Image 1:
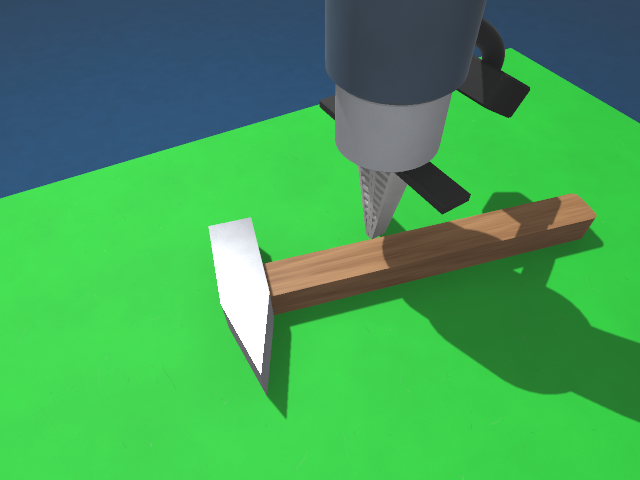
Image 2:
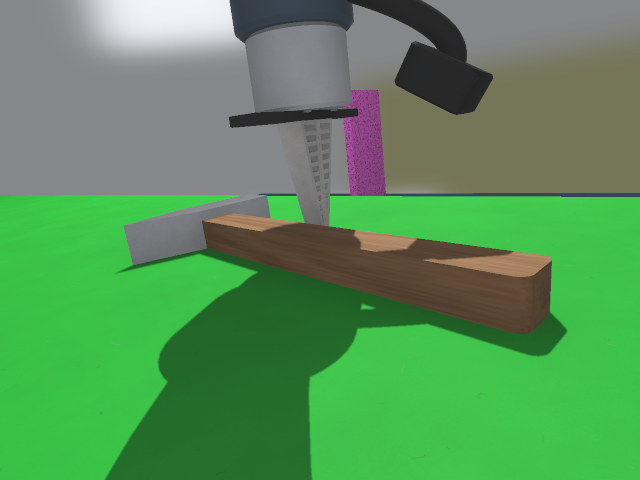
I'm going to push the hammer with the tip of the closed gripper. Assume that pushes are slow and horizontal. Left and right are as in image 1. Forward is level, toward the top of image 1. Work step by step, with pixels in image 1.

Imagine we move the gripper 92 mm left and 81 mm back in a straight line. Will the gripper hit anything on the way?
Path of the gripper's tip: (375, 233) to (242, 329)
Height above the table: 9 mm to 9 mm
After 18 mm, a finger hits the hammer at (356, 242).
Answer: Yes
